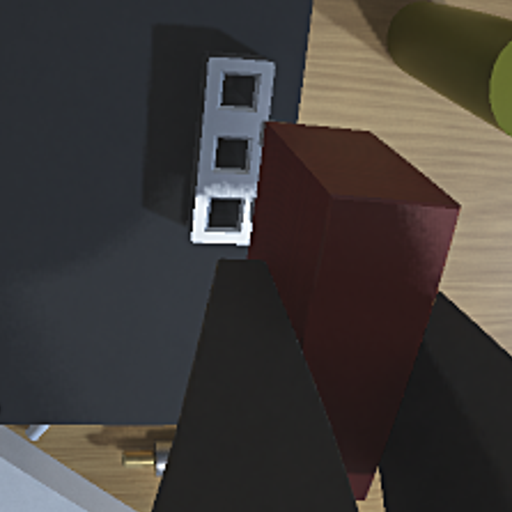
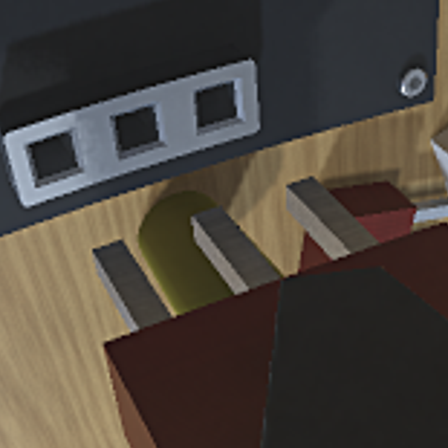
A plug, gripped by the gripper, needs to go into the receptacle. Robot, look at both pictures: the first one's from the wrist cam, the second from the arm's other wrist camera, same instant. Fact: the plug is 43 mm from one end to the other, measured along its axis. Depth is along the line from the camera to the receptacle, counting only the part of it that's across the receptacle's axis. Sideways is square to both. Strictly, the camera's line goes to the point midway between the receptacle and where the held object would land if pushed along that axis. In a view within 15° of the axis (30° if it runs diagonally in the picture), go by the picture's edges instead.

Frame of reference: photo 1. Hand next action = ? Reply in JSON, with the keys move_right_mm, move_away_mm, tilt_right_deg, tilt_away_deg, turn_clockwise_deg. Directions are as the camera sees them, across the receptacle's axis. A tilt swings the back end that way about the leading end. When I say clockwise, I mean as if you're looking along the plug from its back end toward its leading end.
{"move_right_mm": 0.5, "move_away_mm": -0.7, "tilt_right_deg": 0, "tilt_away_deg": 0, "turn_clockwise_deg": 0}
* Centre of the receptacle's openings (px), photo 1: [232, 155]
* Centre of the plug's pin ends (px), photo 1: [261, 208]
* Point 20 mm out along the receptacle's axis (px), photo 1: [256, 194]
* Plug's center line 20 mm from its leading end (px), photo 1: [296, 269]
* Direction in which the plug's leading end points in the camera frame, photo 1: [-0.06, -0.55, 0.83]
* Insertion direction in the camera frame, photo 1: [-0.06, -0.55, 0.83]
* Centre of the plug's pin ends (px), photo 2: [207, 223]
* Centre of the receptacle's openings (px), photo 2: [139, 130]
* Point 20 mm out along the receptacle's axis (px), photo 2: [200, 204]
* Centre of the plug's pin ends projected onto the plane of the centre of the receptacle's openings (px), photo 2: [133, 132]
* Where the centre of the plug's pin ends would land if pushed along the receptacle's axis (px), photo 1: [231, 159]
